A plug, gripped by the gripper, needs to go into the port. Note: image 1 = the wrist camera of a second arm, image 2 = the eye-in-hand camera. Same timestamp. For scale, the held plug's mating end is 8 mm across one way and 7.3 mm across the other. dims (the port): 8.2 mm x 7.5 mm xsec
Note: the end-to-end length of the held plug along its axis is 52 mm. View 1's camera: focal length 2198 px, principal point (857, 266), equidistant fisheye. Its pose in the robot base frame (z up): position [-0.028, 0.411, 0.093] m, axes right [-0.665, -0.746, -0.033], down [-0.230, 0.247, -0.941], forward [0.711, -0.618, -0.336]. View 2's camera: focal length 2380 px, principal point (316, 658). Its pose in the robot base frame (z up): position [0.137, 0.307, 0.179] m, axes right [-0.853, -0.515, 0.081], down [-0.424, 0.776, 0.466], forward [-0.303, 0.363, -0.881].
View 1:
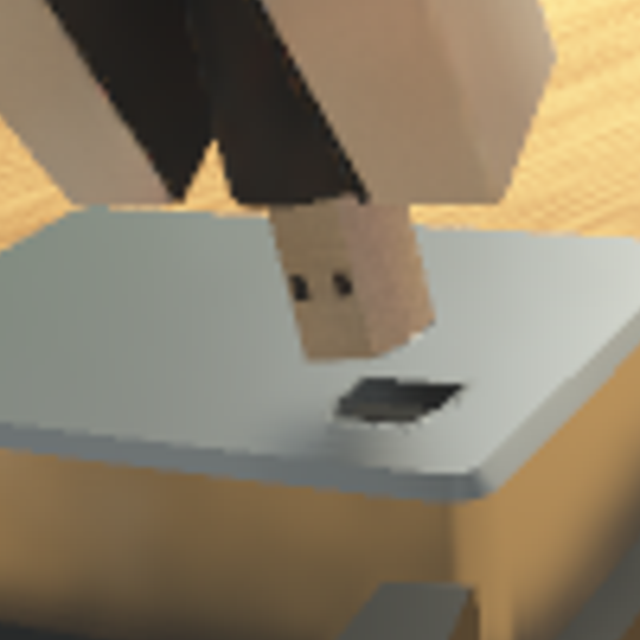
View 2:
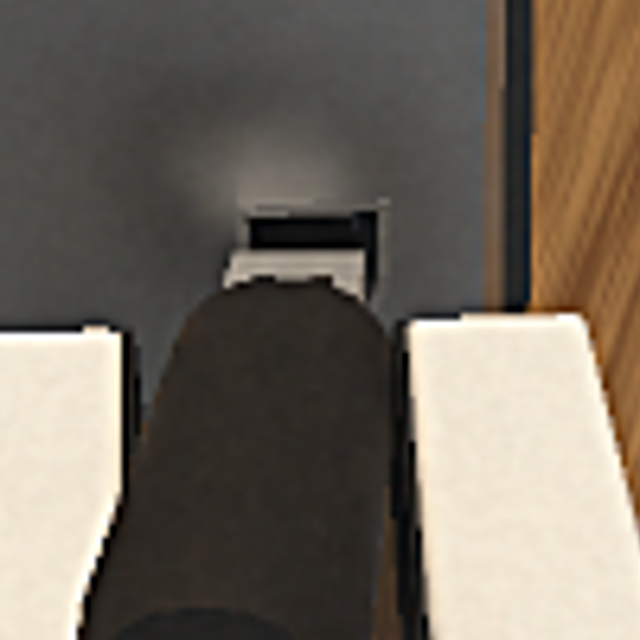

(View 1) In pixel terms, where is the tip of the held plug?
(365, 344)
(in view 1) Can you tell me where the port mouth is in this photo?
(392, 401)
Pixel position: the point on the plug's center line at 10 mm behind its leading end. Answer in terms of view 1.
(331, 209)
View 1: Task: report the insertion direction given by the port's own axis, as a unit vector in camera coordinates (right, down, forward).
[0.03, 0.94, 0.34]
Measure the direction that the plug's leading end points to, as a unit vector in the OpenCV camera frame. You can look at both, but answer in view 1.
[0.17, 0.94, 0.28]
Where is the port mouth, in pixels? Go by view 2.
(314, 271)
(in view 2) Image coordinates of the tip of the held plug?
(300, 308)
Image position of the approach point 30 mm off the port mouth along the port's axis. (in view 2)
(359, 455)
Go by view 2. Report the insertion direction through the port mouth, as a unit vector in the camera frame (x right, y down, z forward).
[-0.08, -0.47, 0.88]
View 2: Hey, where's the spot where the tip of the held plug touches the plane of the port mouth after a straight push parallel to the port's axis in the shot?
(295, 284)
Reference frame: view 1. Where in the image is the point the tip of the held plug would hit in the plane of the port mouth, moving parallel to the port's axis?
(372, 404)
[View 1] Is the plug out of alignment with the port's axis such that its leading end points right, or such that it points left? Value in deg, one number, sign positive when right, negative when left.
7
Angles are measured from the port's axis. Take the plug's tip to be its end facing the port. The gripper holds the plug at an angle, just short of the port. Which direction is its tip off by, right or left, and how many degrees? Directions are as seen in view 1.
Right, 7 degrees
